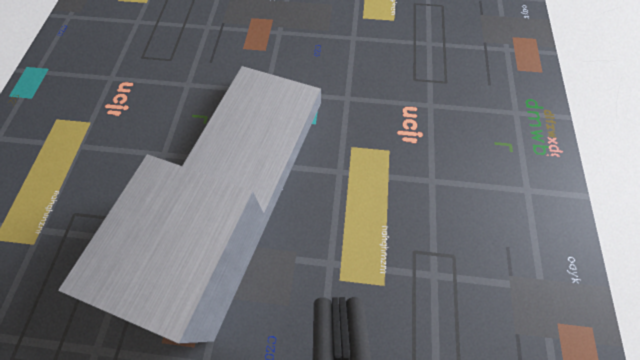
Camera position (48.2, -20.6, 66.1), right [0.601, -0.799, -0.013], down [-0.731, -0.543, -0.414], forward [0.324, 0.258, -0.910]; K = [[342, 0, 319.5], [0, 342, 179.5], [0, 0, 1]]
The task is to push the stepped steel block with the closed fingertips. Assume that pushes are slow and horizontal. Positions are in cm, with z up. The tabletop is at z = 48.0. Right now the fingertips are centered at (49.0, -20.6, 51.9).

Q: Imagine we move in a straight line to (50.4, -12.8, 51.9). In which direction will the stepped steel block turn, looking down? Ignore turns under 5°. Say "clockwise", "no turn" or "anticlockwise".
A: anticlockwise

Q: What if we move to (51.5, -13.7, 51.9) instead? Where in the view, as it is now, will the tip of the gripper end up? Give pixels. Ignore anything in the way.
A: (246, 174)

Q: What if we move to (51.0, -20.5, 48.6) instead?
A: (356, 285)
